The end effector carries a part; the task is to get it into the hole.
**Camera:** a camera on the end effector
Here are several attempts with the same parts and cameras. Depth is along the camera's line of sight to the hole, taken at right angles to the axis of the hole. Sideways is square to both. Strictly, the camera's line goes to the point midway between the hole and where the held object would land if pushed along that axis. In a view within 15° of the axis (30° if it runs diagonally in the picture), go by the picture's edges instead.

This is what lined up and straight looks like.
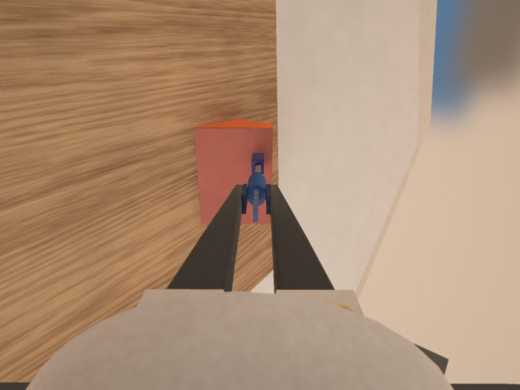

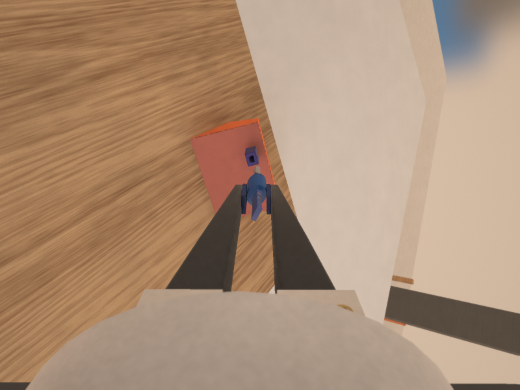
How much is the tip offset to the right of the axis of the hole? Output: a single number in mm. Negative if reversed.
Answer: 3
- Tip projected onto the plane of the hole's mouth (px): [257, 158]

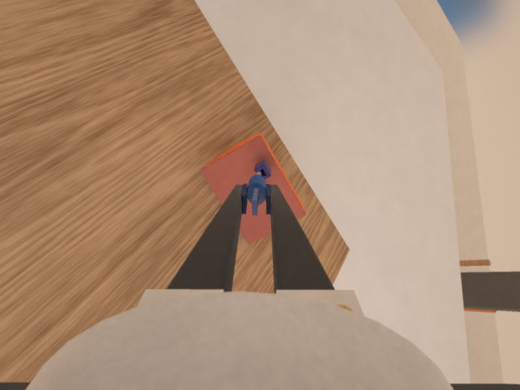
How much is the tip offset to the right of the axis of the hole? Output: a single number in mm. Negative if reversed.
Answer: -2
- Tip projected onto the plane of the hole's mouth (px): [259, 168]

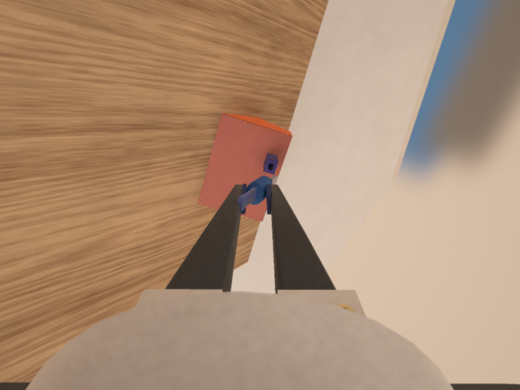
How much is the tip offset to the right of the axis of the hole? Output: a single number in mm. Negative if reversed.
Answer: 2
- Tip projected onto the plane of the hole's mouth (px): [274, 170]

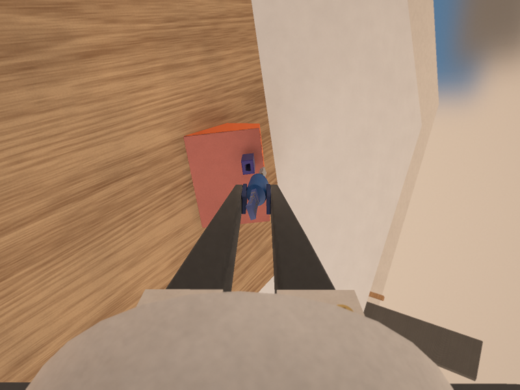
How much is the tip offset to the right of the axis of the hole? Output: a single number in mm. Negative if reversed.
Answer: 9
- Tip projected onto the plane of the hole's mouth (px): [263, 166]

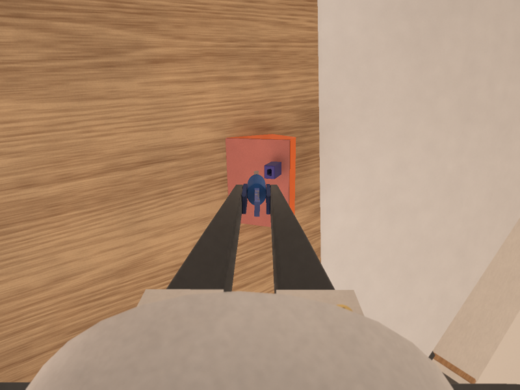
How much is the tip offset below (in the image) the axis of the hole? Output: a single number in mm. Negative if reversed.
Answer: -3
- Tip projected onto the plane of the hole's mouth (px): [270, 165]

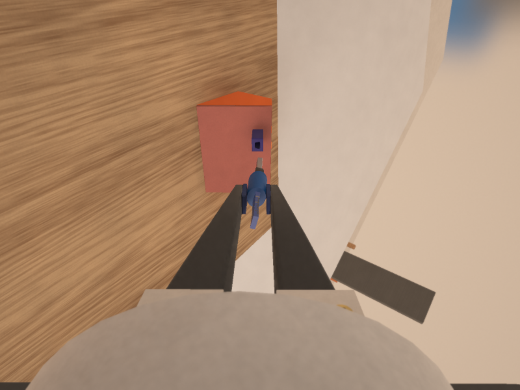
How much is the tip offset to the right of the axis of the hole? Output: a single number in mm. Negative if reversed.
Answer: 2
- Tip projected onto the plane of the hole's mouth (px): [259, 145]

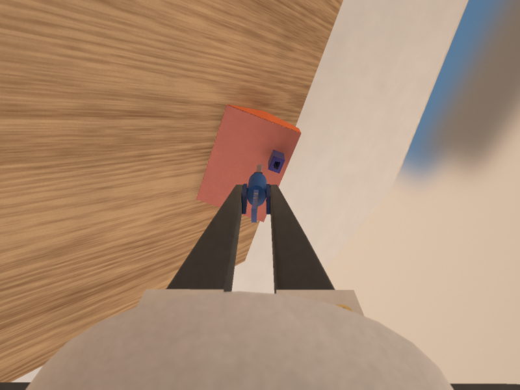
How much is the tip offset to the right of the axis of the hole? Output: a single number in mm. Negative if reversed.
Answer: -10
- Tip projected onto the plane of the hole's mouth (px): [259, 166]
